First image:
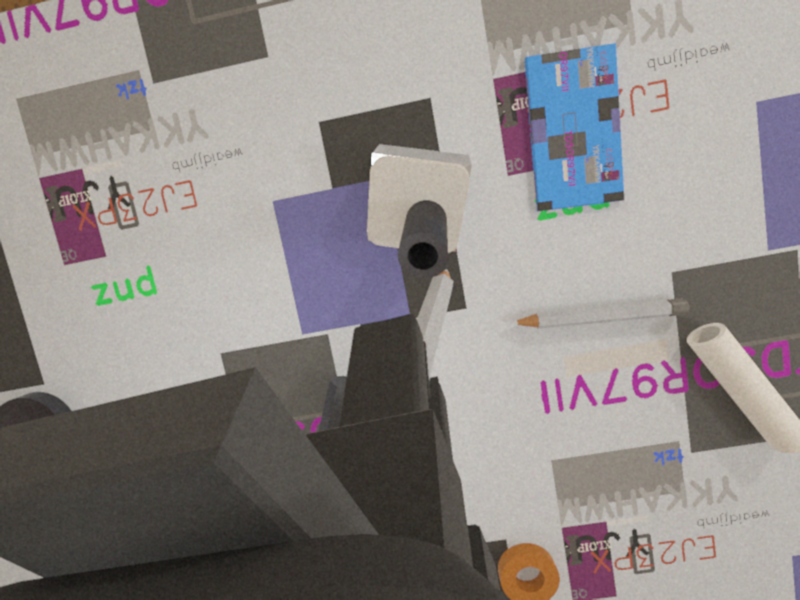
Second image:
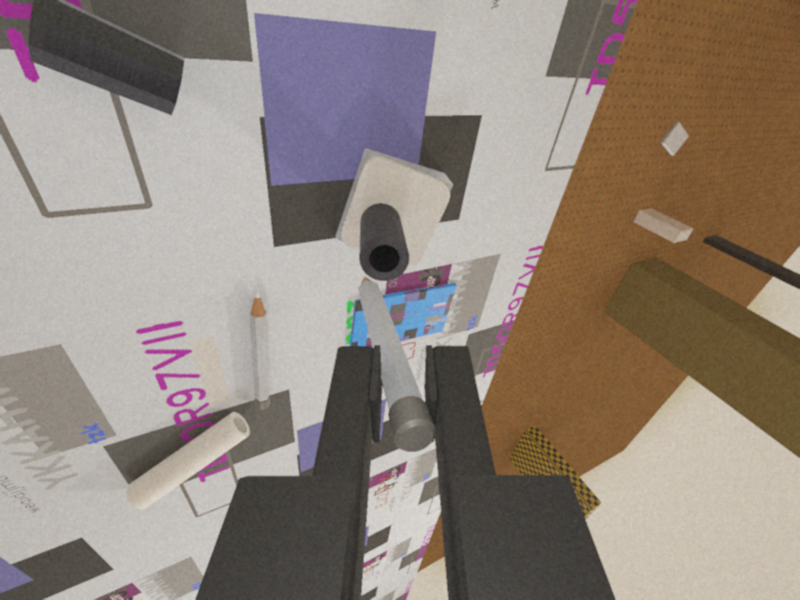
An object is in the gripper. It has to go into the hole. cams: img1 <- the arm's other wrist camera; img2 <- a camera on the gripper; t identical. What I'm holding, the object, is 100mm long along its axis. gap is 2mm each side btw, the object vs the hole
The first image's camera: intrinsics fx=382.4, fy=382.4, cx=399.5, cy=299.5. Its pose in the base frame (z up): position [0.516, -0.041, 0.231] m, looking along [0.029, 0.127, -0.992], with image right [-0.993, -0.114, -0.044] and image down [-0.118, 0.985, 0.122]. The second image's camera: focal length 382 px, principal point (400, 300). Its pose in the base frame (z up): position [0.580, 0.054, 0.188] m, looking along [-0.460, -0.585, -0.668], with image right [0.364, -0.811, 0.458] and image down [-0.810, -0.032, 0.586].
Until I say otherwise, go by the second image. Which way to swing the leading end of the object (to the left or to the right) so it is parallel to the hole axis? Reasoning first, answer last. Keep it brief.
Leading end at (364, 277)
50 mm back along its center line: (381, 330)
If it were straight, that would be at (364, 344)
The difference has a component of 17.9 px to the right
At about 2.92 px/mm, that's 17.9 / 2.92 = 6.1 mm
Its rear end leans asin(6.1 / 50) = 7° that way, so its leading end points to the left
Final answer: Right
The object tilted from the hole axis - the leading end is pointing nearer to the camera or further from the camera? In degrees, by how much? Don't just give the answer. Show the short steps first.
If it were straight, the object would be seen about 28° from end-on
It's seen about 22° from end-on
Its rear end leans 28 - 22 = 6° nearer to the camera, so its leading end points further from the camera
Final answer: Further, 6°
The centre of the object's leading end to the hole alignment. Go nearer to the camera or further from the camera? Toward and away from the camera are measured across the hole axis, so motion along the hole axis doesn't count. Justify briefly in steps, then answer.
The second image: leading end at (364, 277), hole at (384, 258)
The first image: leading end at (446, 270), hole at (422, 256)
Let g be the gap along the axis, d the offset away from the second image's camera, and s the offset to the right in the second image
s ≈ -9.5 mm
In the second image it looks 7.2 mm out along the axis: 0.42 g + 0.9 d + 0.06 s = 7.2
In the first image it looks 5.5 mm out along the axis: 0.42 g - 0.31 d - 0.85 s = 5.5
Solving: g = 0.2 mm, d = 8.5 mm
Final answer: Nearer
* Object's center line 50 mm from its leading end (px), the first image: (429, 325)
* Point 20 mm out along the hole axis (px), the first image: (420, 277)
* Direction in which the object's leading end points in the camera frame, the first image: [0.22, -0.43, 0.87]
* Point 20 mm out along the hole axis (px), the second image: (386, 279)
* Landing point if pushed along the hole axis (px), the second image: (364, 276)
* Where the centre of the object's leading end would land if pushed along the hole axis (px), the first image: (446, 270)
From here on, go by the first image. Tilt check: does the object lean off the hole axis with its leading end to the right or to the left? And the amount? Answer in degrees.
Right, 7°
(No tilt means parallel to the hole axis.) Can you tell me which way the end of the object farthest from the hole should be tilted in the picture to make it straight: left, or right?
Right
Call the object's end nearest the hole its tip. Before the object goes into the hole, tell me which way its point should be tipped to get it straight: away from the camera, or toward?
Toward
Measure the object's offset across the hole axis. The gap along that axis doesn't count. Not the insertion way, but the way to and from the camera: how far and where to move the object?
6.8 mm closer to the camera
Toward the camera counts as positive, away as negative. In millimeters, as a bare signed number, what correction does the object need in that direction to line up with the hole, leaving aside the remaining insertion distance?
6.8
